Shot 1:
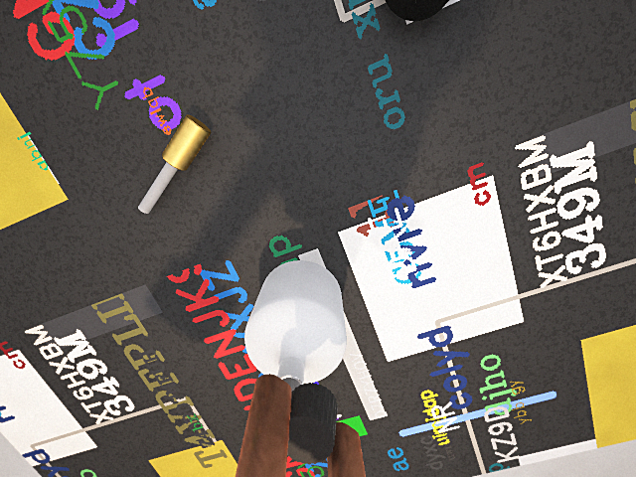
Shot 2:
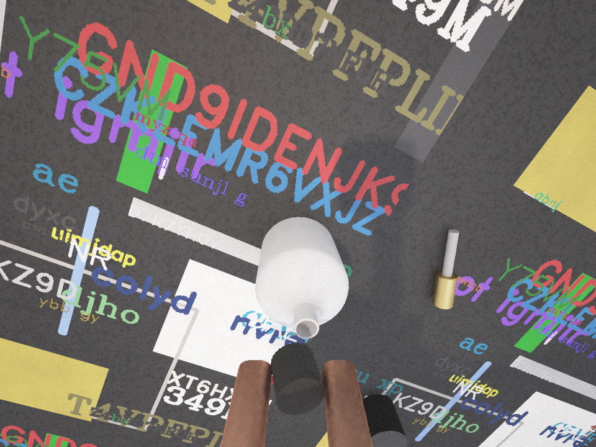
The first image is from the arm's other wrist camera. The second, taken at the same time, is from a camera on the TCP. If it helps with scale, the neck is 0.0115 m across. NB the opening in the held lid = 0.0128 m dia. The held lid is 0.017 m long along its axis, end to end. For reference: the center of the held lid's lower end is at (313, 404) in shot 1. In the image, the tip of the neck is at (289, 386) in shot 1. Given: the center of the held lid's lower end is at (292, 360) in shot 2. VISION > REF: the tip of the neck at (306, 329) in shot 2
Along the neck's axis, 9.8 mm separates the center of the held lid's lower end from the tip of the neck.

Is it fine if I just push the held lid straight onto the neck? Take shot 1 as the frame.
No. Tilt the held lid's tail end 7.1° right and 5.6° away from the camera, pivoting on its leading end. Shift the held lid 10 mm left and 2 mm away from the camera. Then guide it straight on.
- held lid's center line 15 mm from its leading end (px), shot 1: (306, 435)
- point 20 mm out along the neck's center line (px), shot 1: (283, 428)
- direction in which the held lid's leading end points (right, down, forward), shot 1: [0.15, -0.22, 0.96]
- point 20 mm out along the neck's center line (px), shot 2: (310, 366)
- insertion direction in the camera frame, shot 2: [-0.05, -0.36, 0.93]
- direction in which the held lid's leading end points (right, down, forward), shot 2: [-0.20, -0.35, 0.91]
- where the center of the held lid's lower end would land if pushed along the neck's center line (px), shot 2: (291, 342)
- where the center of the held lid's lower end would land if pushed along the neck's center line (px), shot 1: (313, 385)
